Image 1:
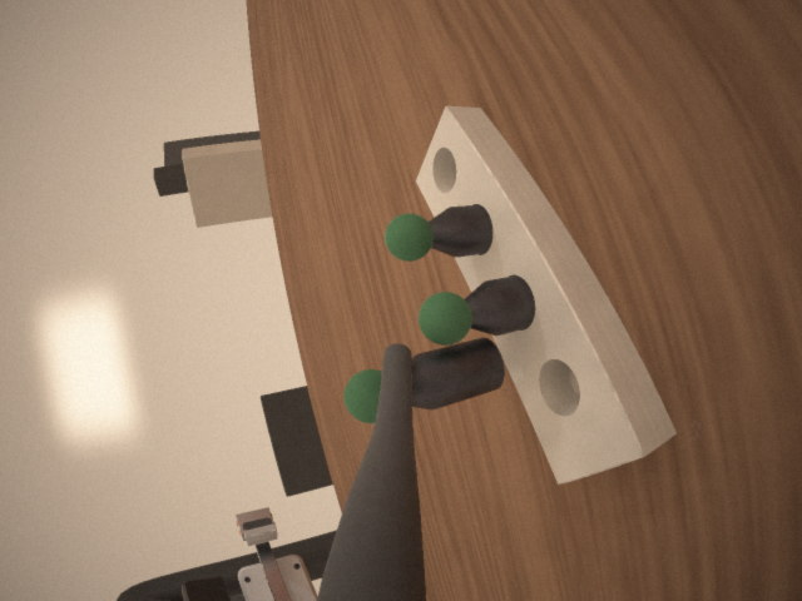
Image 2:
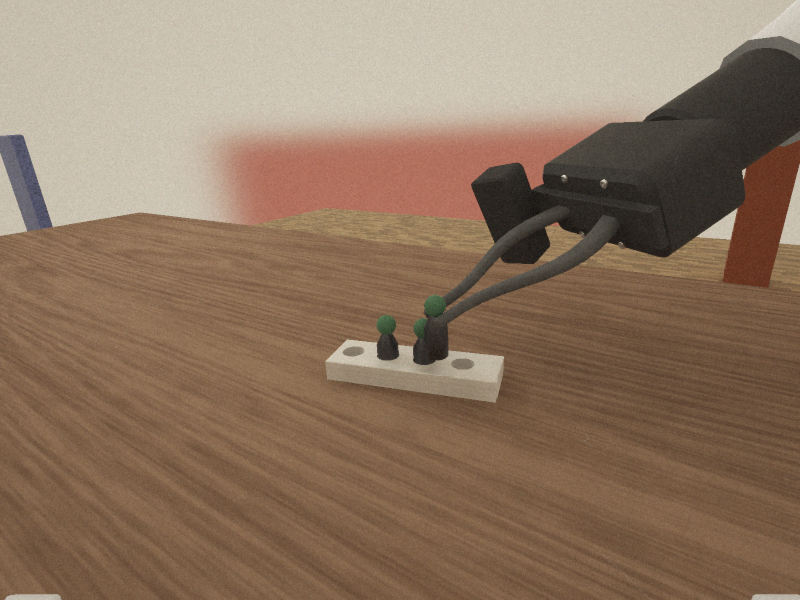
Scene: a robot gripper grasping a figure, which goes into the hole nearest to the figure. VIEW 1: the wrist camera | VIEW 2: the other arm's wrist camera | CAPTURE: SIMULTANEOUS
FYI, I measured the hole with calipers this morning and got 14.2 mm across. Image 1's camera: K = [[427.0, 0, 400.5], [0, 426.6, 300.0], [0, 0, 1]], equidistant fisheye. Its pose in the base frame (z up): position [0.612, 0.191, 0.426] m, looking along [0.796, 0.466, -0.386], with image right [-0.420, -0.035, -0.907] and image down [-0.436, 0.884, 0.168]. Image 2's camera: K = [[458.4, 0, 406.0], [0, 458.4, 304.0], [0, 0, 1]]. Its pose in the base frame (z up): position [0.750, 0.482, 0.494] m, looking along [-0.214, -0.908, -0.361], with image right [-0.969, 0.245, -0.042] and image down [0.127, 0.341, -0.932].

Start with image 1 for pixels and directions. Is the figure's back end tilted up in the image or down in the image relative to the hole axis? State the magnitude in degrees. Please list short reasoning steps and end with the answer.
Leading end at x=490, y=363
30 mm back along its center line: x=377, y=394
If it were straight, that would be at x=378, y=394
The difference has a component of 0.0 px up in the image
At about 4.45 px/mm, that's 0.0 / 4.45 = 0.0 mm
Its back end leans asin(0.0 / 30) = 0° that way
Answer: 0 degrees
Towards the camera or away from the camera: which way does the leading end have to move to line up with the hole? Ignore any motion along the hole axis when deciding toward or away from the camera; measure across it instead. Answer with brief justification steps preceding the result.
Image 1: leading end at x=490, y=363, hole at x=558, y=387
Image 2: leading end at x=437, y=355, hole at x=462, y=363
Let g be the gap along the axis, d the offset away from image 1's camera, and s the offset downward in image 1
s ≈ -11.2 mm
In image 1 it looks 13.8 mm out along the axis: 0.77 g + 0.64 d + 0.05 s = 13.8
In image 2 it looks 4.8 mm out along the axis: 0.88 g - 0.44 d - 0.19 s = 4.8
Solving: g = 8.9 mm, d = 11.7 mm
Answer: Towards
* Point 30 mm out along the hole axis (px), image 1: x=450, y=427
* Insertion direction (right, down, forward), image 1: [0.91, -0.17, 0.39]
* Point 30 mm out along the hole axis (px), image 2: x=462, y=318
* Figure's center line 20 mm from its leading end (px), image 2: x=435, y=324
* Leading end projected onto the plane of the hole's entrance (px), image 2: x=437, y=368
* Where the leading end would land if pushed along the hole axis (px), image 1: x=517, y=355
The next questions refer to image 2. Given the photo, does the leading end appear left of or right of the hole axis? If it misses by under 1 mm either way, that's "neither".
Left
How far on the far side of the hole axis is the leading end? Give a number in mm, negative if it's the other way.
-5.9
